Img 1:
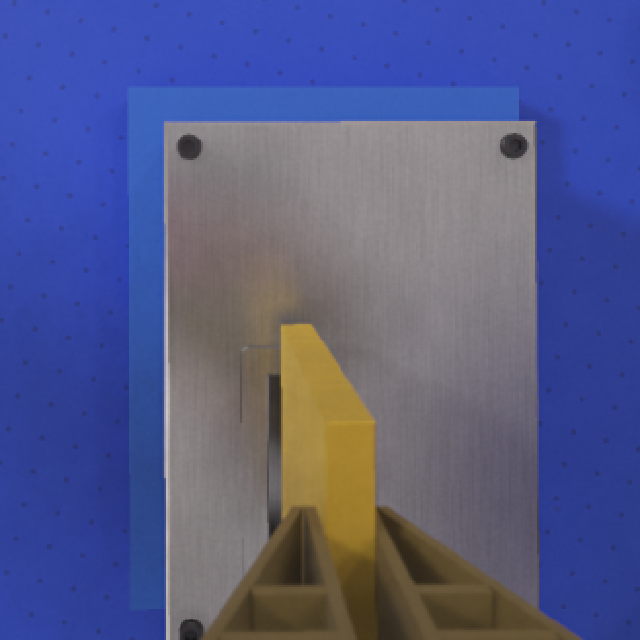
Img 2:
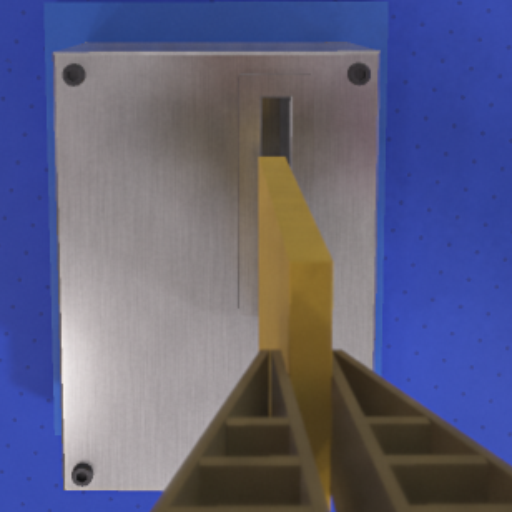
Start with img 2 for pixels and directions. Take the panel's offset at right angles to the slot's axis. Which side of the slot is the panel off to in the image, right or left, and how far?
Left, 4.8 mm

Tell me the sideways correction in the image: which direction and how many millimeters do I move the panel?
Right, 4.8 mm

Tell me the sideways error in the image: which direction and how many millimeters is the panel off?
Left, 4.8 mm

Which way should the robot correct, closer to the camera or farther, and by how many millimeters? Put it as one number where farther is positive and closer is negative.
-11.8 mm
